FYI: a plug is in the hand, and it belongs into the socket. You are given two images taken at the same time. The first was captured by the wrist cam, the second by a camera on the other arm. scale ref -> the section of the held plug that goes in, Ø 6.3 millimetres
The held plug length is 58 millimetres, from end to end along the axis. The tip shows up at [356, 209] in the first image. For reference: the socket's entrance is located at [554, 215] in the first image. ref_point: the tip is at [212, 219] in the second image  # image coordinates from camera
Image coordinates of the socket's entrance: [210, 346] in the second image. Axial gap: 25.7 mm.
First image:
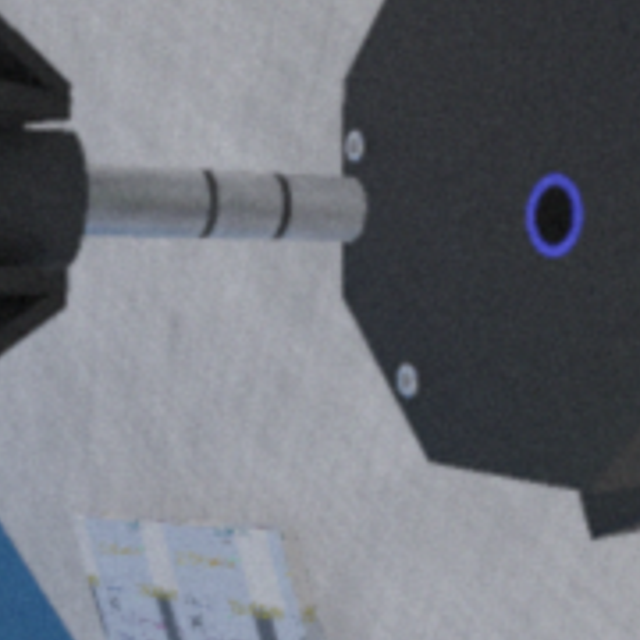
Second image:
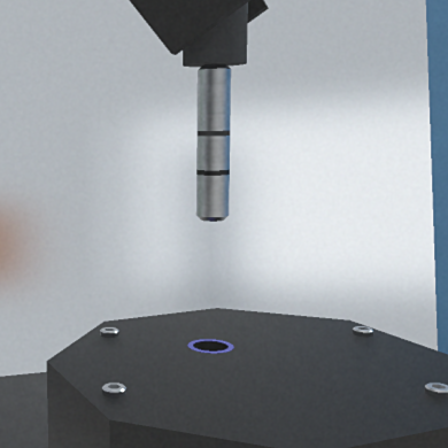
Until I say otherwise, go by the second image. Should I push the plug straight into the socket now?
Yes. It's lined up and straight, so guide it straight in.
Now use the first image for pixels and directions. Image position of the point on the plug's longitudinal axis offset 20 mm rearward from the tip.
[169, 202]
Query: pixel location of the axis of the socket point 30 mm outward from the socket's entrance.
[318, 204]
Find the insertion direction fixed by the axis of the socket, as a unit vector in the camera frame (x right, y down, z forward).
[0.75, 0.00, 0.66]
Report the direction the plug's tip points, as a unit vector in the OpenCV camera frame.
[0.75, 0.00, 0.66]
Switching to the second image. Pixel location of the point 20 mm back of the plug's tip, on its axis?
[213, 117]
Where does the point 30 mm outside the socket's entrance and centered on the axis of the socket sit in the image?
[212, 198]
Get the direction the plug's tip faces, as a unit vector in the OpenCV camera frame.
[0.02, 0.99, 0.15]
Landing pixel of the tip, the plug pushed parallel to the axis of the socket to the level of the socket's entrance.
[210, 345]
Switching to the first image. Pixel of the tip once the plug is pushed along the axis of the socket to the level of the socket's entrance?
[554, 218]
